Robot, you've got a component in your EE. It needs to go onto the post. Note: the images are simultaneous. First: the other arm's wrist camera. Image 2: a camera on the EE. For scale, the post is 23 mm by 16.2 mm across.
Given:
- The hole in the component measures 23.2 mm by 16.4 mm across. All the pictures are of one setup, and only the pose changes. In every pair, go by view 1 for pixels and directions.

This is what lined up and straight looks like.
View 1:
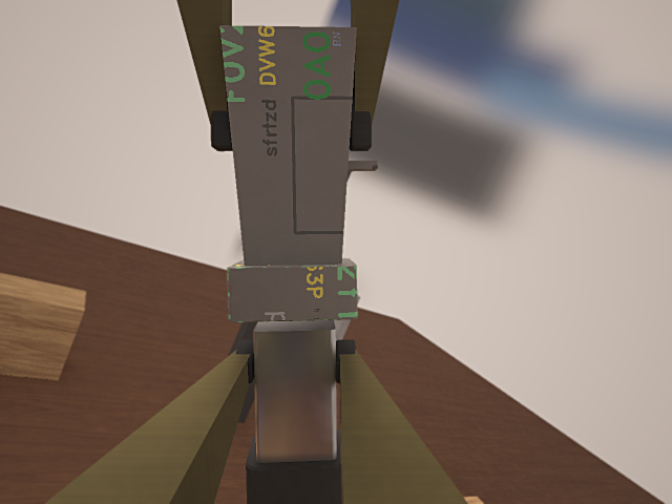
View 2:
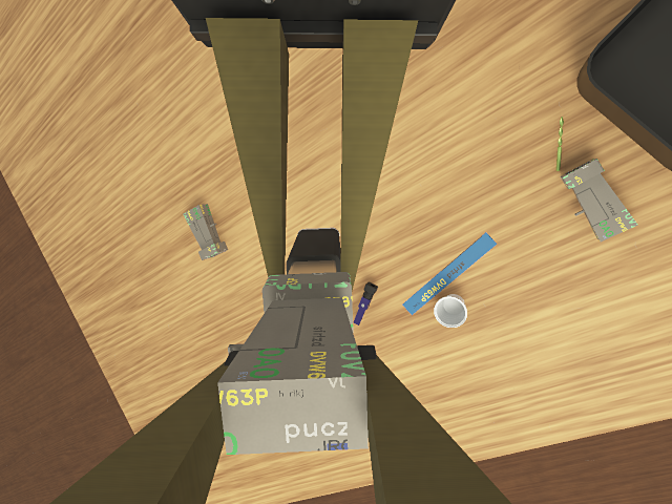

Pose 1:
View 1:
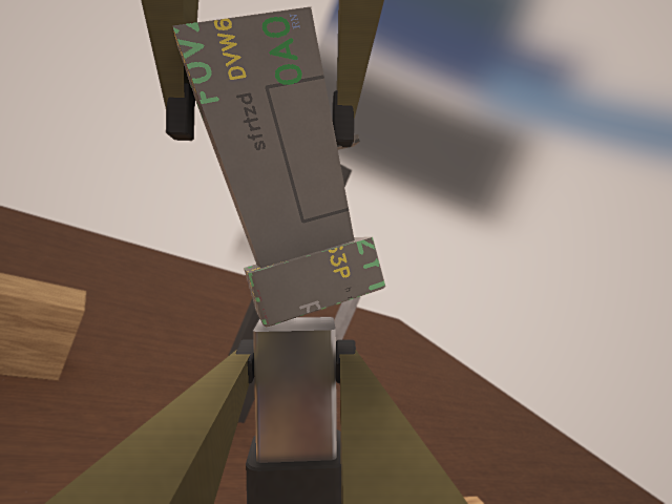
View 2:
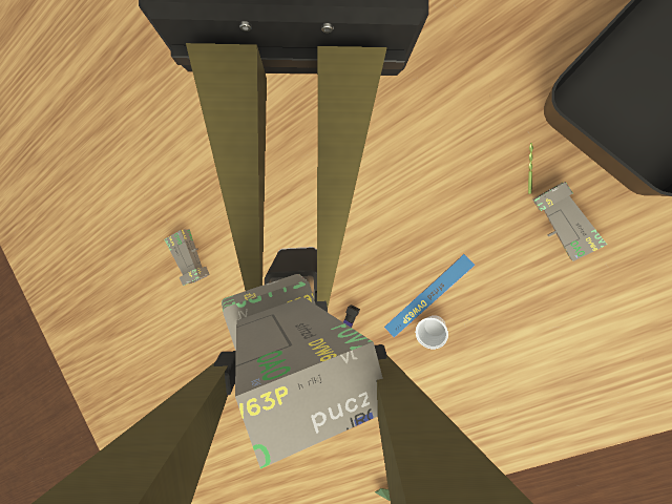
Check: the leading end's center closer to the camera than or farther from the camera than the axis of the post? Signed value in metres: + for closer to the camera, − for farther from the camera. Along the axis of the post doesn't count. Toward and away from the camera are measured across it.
0.002
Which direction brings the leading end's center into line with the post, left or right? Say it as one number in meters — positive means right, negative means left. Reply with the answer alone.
-0.006
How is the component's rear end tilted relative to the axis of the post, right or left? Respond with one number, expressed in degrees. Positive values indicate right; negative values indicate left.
-15
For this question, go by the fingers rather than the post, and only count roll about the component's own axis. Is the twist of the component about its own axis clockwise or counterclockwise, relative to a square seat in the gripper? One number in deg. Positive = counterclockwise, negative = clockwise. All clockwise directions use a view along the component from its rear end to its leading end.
13
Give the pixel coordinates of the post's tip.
(295, 323)
